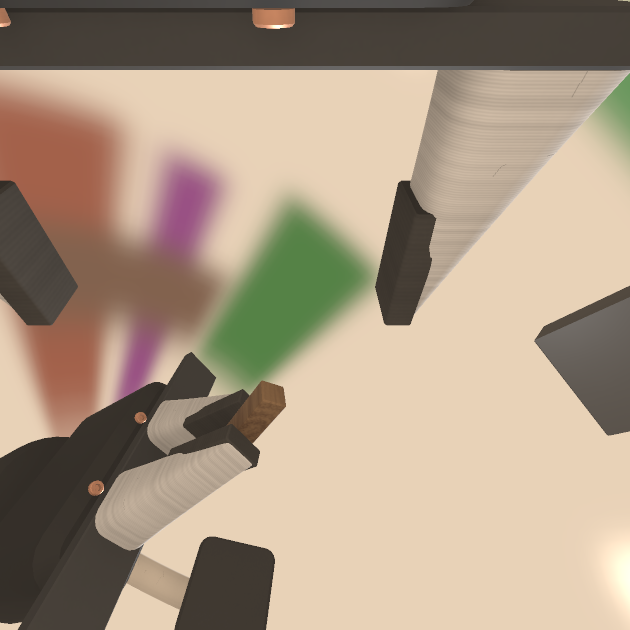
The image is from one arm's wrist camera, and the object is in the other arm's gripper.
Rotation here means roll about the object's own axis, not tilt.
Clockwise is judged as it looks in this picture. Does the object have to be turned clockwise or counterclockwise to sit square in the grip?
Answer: Clockwise
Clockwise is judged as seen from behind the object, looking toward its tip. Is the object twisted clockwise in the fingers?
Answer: Yes
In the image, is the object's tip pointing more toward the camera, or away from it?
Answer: Toward
